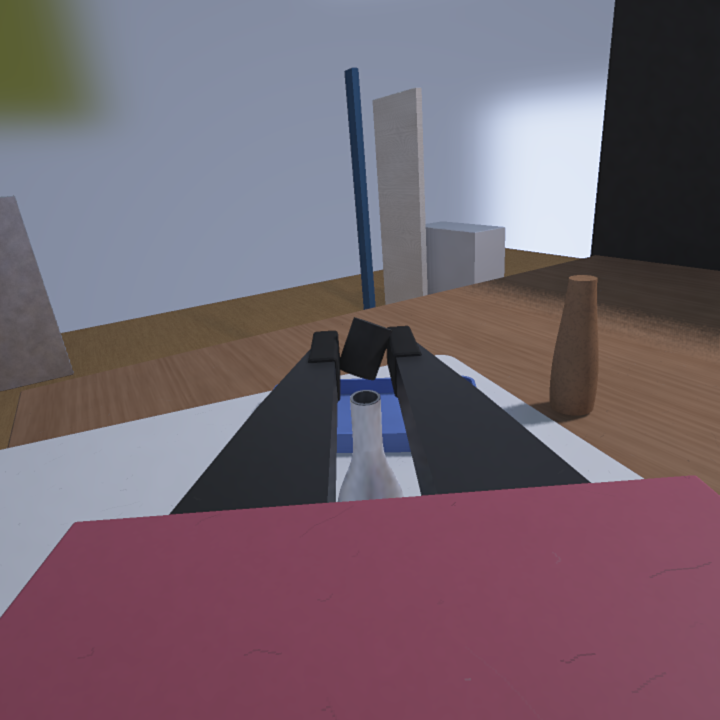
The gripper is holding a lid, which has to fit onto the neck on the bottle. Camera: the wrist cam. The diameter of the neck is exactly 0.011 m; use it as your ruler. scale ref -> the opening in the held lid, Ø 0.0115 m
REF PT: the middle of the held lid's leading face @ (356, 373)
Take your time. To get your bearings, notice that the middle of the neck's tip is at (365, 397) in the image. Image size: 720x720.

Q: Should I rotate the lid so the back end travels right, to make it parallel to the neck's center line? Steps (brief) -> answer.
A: Leading end at (356, 373)
10 mm back along its center line: (365, 346)
If it were straight, that would be at (354, 347)
The difference has a component of 11.1 px right
At about 2.93 px/mm, that's 11.1 / 2.93 = 3.8 mm
Its back end leans asin(3.8 / 10) = 22° that way, so its leading end points left
So: No
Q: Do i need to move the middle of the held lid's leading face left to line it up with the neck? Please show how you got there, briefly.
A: Leading end at (356, 373), neck at (365, 397)
Gap along the axis ≈ 10.1 mm
Pushed straight on, it lands at (357, 398)
Its miss has a component of 7.7 px left
Scale that way ≈ 2.8 px/mm
Offset = 7.7 / 2.8 = 2.8 mm
So: No
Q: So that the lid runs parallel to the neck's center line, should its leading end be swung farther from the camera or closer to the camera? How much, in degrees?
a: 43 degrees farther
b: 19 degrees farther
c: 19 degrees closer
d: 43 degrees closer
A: b
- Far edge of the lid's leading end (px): (353, 369)
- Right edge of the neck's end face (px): (380, 396)
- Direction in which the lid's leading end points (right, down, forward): [-0.33, 0.94, 0.11]
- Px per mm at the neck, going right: 2.8
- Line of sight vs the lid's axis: 82 degrees
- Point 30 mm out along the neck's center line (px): (360, 318)
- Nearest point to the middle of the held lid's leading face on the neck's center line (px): (363, 372)
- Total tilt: 29 degrees
